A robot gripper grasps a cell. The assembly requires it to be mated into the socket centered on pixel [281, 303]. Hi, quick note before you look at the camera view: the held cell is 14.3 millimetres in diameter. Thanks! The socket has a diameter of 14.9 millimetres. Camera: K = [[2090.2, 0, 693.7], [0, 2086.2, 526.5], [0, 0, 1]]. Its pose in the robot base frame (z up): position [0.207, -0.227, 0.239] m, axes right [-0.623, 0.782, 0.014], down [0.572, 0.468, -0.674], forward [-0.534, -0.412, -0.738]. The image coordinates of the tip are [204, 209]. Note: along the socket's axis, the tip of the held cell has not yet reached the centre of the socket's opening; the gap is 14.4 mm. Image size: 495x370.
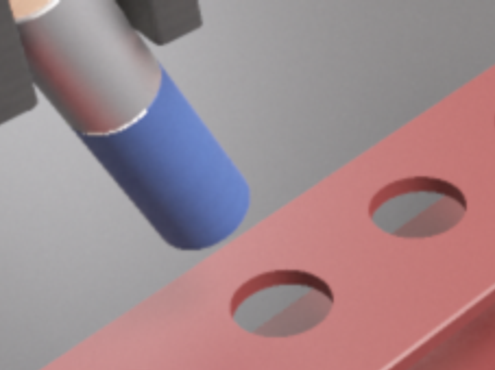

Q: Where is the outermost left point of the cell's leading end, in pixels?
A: [157, 226]
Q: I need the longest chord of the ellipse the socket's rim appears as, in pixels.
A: 104 px
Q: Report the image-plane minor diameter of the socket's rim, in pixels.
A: 67 px
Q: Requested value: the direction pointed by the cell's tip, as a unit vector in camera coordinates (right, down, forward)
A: [0.23, 0.43, 0.87]
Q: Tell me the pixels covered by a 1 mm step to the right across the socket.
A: 7.0
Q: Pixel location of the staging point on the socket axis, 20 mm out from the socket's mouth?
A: [262, 193]
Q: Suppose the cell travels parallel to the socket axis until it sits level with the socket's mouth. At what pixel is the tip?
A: [219, 286]
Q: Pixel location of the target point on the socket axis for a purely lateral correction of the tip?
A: [268, 225]
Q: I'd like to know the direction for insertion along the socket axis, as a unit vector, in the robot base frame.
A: [0.00, 0.00, -1.00]
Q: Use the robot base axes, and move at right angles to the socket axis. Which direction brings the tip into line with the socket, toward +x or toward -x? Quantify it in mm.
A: -x, 3 mm
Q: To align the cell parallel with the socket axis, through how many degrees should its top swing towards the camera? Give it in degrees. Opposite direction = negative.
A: -12
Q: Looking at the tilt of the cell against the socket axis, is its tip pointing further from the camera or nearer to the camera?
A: further
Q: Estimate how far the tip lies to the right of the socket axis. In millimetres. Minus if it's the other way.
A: -8
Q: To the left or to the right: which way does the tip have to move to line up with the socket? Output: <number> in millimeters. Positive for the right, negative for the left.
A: 8
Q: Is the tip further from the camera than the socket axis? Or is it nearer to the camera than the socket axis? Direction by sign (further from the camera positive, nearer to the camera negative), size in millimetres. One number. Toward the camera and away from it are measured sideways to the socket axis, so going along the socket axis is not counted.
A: 6
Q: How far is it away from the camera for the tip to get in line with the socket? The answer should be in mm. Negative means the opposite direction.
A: -6
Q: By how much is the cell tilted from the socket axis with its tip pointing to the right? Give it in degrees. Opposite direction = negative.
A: 18
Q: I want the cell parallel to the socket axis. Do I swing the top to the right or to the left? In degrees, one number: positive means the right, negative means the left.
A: 18
